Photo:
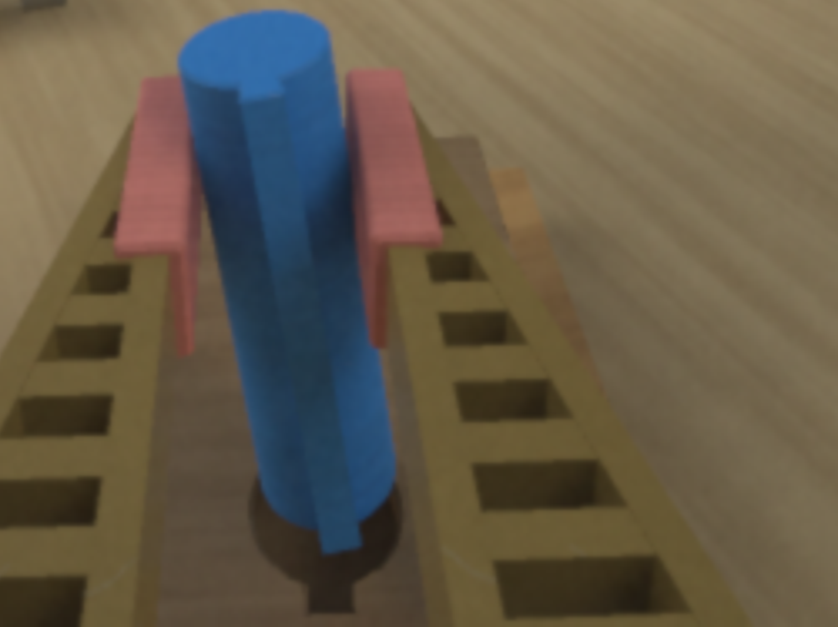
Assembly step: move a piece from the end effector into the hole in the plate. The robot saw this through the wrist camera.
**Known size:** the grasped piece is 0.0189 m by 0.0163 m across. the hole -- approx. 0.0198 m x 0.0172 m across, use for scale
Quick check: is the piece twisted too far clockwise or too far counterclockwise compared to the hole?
counterclockwise
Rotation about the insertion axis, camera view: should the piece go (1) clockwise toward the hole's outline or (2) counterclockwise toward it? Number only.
1
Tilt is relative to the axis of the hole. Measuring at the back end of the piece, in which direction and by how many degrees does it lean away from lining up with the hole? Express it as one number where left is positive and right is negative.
+7°
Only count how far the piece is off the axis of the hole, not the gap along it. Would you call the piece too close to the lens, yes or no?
No
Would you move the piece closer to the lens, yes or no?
Yes
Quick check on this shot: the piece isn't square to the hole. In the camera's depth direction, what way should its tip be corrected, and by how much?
Away from the camera, 6°
